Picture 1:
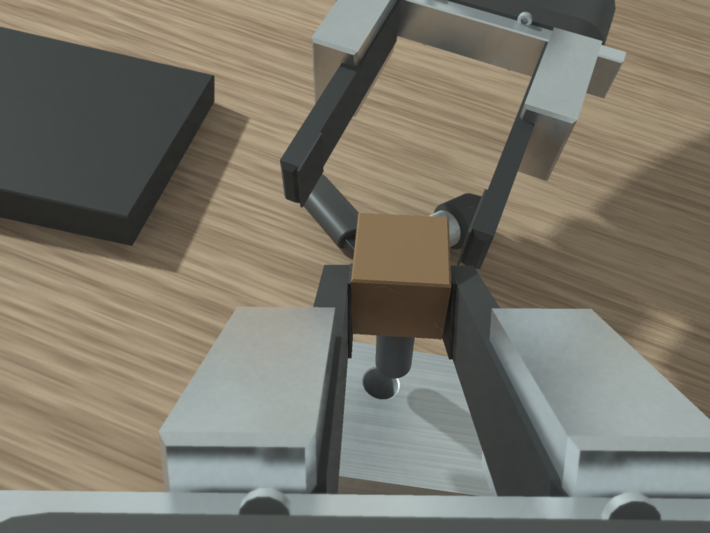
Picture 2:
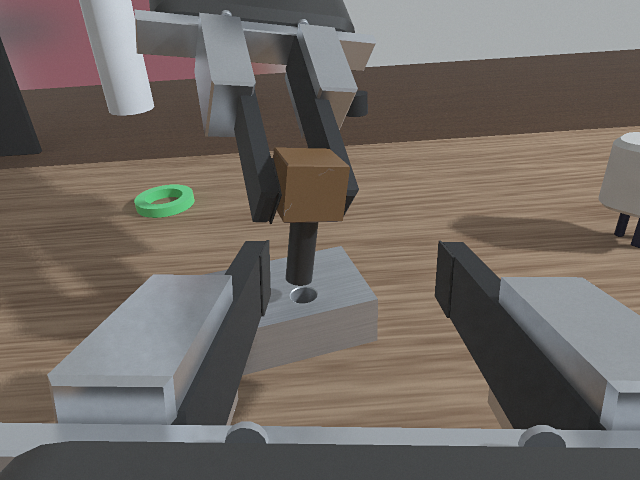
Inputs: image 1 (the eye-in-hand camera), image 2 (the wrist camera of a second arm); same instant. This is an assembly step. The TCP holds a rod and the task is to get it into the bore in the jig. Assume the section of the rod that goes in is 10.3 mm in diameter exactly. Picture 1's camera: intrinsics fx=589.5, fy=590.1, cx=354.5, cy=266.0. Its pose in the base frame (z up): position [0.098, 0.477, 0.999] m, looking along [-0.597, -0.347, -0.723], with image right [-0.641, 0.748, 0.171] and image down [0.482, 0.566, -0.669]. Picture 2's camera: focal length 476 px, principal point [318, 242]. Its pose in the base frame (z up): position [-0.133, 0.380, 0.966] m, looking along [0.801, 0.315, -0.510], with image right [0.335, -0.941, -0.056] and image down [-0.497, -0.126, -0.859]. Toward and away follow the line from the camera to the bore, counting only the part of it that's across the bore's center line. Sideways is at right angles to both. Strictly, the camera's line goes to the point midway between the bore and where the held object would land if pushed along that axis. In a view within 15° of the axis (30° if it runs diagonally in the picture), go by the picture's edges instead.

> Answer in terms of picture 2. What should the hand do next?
Tilt the rod's top 9 deg left and 5 deg closer to the camera, pivoting on its lower end. Move the rod 1 mm right and 2 mm farther from the camera. Then slide it straight in.
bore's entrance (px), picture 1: [381, 382]
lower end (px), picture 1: [393, 362]
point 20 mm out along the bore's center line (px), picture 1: [396, 343]
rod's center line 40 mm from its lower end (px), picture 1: [400, 270]
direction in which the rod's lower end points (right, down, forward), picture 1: [0.01, 0.66, 0.75]
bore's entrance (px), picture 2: [303, 294]
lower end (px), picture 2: [298, 278]
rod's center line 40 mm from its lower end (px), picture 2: [308, 179]
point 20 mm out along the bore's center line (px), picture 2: [299, 251]
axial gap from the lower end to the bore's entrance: 9 mm
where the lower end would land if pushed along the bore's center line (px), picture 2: [300, 297]
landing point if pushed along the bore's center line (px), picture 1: [386, 379]
